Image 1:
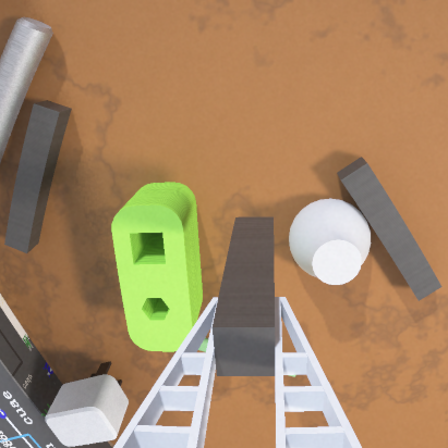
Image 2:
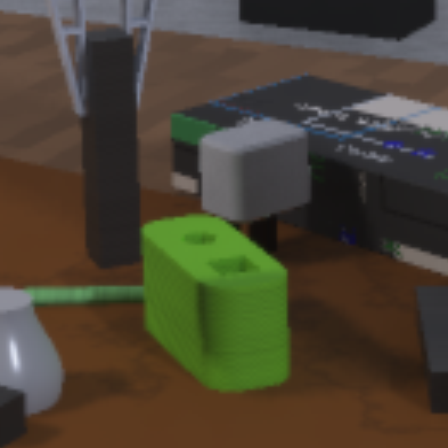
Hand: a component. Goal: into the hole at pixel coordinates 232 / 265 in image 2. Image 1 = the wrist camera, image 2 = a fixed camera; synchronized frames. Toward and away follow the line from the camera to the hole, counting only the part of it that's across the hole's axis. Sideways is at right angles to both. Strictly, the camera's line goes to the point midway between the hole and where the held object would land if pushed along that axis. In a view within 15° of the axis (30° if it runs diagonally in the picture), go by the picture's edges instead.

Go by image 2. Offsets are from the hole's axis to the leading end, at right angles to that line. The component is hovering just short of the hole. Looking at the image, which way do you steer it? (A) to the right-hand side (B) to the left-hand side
A

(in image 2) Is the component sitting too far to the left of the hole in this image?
Yes
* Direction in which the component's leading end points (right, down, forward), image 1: [0.00, -0.48, 0.88]
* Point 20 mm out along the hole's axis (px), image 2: [230, 201]
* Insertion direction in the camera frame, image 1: [0.00, -0.48, 0.88]
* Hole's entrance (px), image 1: [147, 248]
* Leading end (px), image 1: [254, 234]
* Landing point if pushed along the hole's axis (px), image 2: [115, 296]
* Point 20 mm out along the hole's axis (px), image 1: [133, 272]

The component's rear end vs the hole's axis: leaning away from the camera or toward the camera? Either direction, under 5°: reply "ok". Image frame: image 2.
ok
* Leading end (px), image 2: [114, 259]
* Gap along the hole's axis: 11.2 mm
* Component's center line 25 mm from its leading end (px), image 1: [252, 266]
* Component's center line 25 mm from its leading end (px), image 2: [110, 176]
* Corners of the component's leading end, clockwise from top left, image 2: [86, 255], [126, 249], [142, 262], [101, 269]

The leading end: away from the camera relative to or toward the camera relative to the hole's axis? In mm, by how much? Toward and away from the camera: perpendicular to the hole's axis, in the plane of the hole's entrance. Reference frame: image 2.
Toward, 23.3 mm

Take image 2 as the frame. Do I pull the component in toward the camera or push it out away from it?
Push it out away from the camera, 23.3 mm.
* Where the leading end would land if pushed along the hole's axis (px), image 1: [256, 223]
